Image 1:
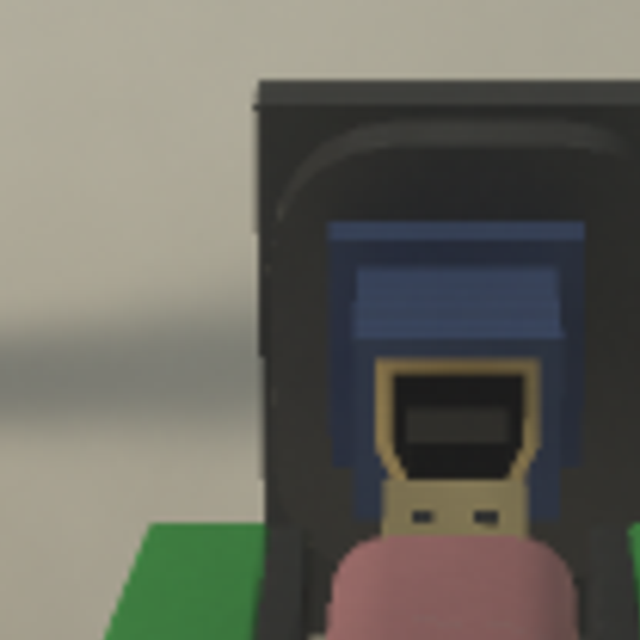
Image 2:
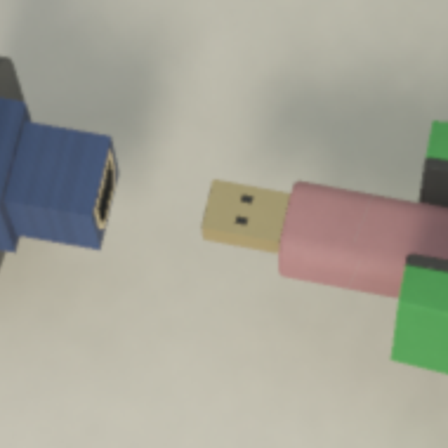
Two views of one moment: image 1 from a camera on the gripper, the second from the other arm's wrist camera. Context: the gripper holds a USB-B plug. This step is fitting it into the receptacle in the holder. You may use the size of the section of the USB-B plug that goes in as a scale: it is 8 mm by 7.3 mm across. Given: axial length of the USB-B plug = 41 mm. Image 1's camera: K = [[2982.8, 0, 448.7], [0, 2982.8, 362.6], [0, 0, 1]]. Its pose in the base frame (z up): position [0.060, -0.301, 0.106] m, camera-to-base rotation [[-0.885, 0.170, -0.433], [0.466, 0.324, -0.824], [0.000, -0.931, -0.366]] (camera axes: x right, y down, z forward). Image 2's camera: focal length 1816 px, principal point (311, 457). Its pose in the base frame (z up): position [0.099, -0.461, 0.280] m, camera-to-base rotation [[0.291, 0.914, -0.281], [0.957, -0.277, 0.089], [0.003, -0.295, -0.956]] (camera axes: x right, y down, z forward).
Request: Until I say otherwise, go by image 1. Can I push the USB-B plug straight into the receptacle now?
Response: Yes. It's lined up and straight, so push it straight in.
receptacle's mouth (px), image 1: (457, 430)
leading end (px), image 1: (455, 534)
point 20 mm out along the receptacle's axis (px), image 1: (458, 566)
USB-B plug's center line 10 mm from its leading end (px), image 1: (453, 610)
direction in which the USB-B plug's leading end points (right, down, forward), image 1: [0.01, -0.37, 0.93]
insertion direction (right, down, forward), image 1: [0.00, -0.37, 0.93]
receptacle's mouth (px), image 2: (105, 194)
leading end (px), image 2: (207, 213)
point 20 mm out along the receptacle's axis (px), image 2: (237, 217)
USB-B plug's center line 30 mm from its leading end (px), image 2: (406, 250)
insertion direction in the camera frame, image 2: [-0.98, -0.18, 0.05]
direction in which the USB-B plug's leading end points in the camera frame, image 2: [-0.98, -0.19, 0.06]
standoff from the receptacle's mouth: 15.5 mm
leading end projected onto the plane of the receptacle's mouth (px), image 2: (105, 195)
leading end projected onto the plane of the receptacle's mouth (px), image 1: (454, 431)
